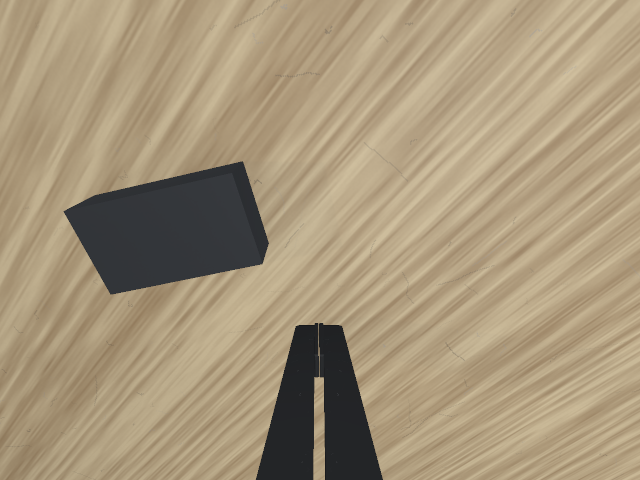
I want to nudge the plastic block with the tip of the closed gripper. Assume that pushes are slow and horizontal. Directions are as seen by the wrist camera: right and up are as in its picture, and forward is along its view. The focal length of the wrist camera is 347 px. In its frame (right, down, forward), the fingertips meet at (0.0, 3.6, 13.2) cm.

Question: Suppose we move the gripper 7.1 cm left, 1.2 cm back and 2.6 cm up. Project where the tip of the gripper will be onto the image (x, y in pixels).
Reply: (114, 269)

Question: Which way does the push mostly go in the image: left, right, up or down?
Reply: left

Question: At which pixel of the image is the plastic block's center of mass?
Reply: (176, 228)

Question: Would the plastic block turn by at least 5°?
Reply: Yes

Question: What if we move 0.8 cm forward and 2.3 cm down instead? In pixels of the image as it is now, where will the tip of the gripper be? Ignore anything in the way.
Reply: (319, 386)
